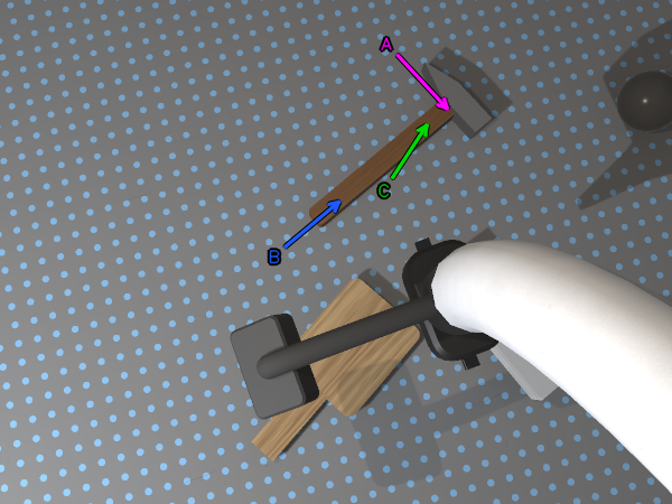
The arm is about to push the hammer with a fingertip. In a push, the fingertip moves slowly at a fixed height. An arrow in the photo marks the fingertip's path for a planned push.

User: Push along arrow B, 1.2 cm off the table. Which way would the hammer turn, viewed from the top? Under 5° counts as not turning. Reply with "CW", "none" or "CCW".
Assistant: none
